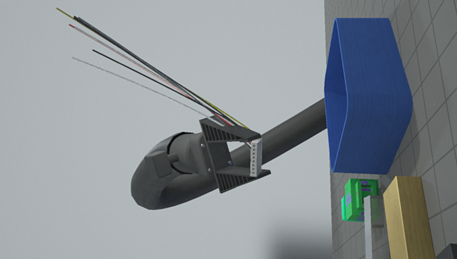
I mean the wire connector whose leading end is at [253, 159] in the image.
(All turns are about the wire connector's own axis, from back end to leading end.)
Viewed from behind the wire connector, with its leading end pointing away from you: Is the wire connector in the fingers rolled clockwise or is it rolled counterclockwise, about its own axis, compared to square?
Counterclockwise
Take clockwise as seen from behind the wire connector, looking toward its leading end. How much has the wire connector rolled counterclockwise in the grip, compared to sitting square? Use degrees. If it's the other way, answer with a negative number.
+17
